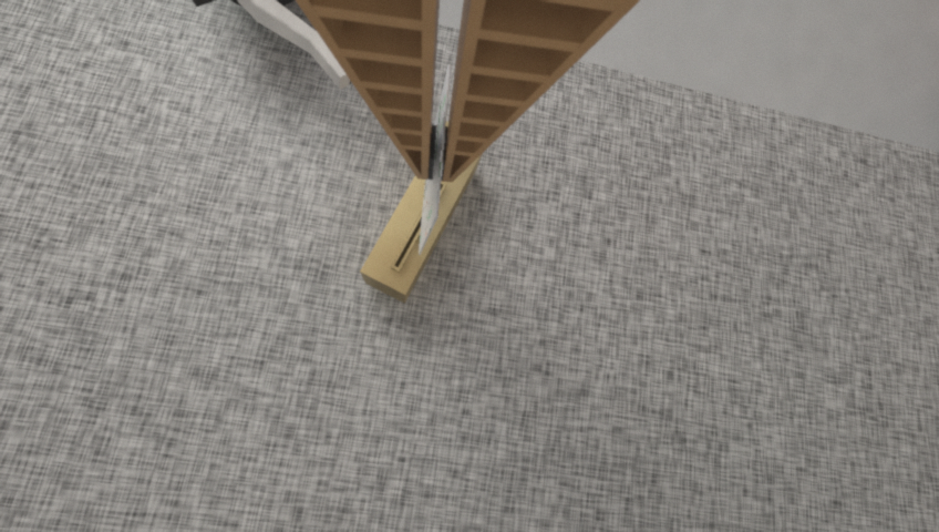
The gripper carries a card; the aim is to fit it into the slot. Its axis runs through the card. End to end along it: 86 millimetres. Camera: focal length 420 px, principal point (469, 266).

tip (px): (423, 205)
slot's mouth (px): (419, 224)
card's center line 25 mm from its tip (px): (427, 191)
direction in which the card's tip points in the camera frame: [-0.18, 0.12, 0.98]
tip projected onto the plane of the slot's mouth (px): (422, 213)
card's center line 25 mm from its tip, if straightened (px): (426, 186)
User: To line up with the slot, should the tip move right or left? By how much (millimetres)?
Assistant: 0.7 mm left
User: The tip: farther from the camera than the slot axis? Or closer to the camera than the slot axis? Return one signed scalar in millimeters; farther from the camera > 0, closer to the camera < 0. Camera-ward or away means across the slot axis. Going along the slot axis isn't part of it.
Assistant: 6.5
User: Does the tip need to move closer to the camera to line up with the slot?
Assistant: yes
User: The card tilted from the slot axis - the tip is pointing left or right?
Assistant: left
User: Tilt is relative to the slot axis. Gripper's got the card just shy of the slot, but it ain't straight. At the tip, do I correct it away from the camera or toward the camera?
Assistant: Toward
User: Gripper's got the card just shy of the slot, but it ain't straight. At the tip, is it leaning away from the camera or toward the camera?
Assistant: Away
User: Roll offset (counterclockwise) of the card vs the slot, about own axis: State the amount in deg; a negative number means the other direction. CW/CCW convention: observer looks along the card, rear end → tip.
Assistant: 23
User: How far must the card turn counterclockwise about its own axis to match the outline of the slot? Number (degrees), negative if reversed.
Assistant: -23
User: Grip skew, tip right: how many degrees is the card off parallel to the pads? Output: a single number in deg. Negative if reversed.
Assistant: -4
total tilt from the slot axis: 6°
